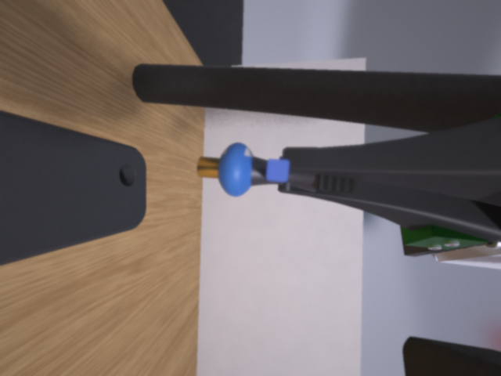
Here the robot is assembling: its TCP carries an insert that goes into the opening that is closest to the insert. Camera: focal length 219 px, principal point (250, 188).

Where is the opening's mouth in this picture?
(128, 175)
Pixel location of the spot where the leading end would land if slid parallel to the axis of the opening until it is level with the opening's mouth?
(130, 167)
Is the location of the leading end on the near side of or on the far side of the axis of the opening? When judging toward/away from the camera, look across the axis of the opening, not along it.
far side
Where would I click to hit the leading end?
(200, 166)
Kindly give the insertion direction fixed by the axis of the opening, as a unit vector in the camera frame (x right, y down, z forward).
[-0.99, 0.00, 0.15]
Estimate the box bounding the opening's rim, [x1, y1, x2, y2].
[119, 163, 135, 186]
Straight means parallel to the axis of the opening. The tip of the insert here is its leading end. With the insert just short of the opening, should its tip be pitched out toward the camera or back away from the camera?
Back away from the camera
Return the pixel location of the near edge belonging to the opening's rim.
(119, 175)
